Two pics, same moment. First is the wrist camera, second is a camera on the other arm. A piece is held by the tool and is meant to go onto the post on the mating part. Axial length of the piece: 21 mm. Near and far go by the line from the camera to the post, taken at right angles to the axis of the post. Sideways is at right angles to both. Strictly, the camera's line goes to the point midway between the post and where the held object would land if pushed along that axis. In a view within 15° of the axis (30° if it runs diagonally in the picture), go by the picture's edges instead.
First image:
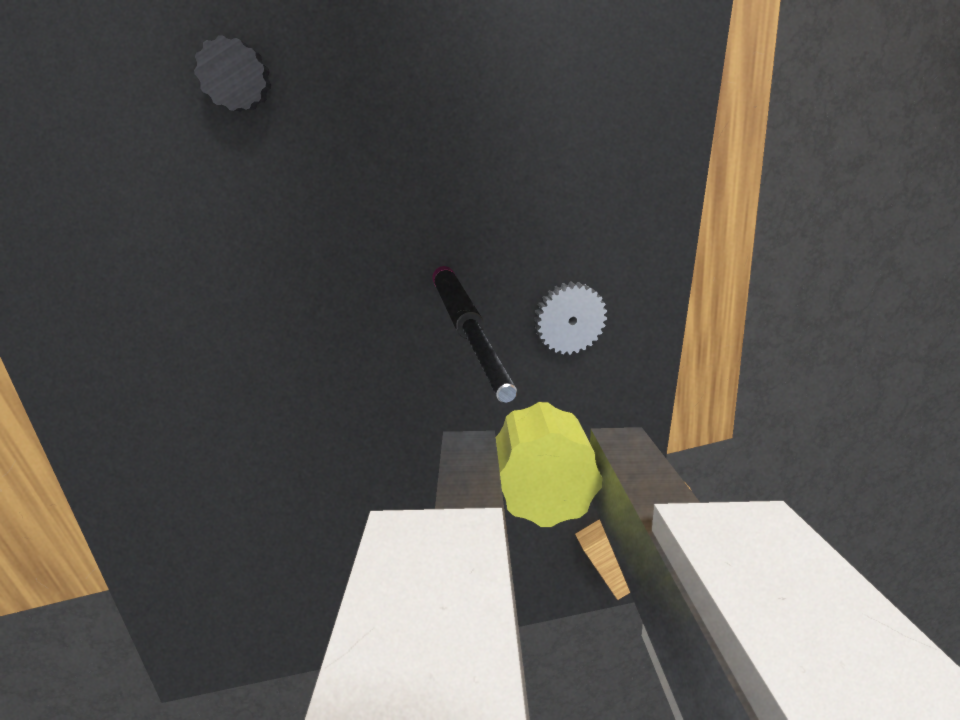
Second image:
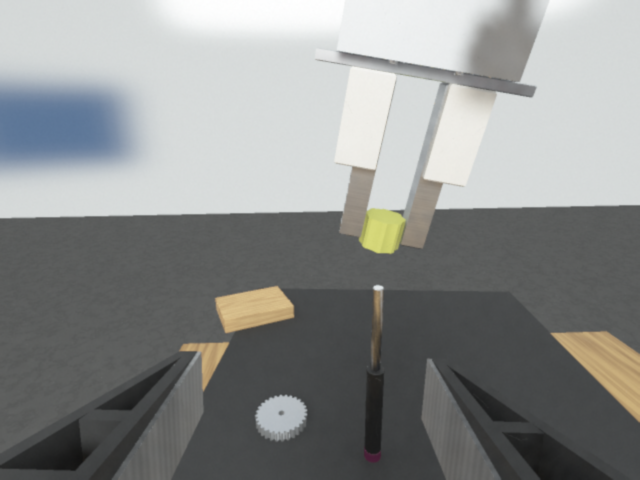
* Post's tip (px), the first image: (507, 394)
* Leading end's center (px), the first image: (539, 444)
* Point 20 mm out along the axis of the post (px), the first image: (523, 424)
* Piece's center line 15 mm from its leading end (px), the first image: (546, 470)
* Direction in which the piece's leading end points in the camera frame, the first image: [-0.02, -0.29, 0.96]
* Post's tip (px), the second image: (378, 287)
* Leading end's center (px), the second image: (378, 244)
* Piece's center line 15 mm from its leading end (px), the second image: (383, 223)
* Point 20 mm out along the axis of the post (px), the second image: (379, 260)
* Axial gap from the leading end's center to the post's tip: 31.4 mm
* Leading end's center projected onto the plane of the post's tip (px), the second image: (376, 287)
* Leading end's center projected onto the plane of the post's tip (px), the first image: (510, 393)
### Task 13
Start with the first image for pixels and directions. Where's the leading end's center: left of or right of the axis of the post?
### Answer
Right
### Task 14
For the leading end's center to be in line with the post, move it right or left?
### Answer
Left
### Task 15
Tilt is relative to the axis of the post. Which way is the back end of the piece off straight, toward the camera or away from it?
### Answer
Toward the camera, by 12°.
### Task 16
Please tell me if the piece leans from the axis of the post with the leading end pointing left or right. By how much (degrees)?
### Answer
6 degrees right
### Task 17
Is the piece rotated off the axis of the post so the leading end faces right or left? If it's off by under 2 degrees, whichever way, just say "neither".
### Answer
Right
